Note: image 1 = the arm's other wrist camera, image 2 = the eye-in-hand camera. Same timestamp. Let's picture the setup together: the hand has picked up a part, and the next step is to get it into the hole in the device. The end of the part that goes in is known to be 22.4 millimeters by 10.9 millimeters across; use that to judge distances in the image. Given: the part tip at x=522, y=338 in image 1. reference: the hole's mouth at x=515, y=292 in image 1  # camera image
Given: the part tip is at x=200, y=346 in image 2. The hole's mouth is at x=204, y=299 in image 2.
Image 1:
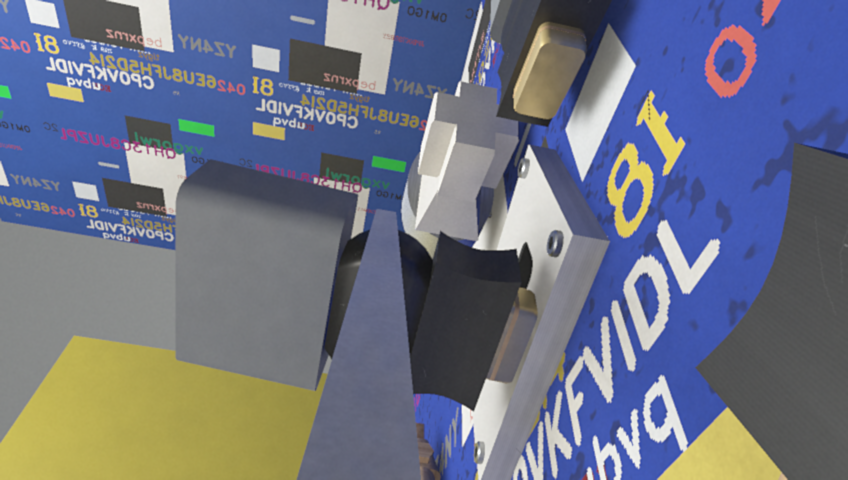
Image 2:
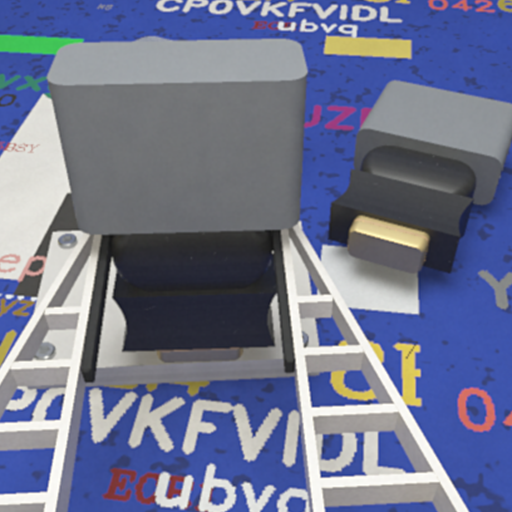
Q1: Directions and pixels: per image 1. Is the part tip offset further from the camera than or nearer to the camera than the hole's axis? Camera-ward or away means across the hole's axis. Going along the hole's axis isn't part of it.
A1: nearer
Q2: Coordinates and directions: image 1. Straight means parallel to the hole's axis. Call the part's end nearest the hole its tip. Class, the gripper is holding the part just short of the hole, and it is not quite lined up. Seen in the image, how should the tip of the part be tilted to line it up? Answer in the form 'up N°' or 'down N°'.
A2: up 4°
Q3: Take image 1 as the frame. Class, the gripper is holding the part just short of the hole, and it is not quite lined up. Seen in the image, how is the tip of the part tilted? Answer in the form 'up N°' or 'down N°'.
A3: down 4°
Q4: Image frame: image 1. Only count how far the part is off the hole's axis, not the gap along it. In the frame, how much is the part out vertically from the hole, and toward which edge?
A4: 11.0 mm, toward the bottom edge
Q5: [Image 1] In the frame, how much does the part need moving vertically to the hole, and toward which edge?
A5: 11.0 mm, toward the top edge
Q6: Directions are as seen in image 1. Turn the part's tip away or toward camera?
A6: away
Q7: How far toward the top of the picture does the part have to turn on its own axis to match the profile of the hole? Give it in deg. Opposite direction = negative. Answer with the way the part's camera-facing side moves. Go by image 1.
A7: 0
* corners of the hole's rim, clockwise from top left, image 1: x=525, y=238, x=534, y=266, x=506, y=346, x=500, y=314
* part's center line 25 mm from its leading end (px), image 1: x=420, y=314
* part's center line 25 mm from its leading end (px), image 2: x=195, y=275
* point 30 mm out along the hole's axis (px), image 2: x=196, y=218
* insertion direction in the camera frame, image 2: [0.02, 0.70, 0.71]
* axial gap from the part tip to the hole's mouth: 0.7 mm
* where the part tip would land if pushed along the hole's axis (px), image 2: x=200, y=348
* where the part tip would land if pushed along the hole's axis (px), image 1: x=525, y=338
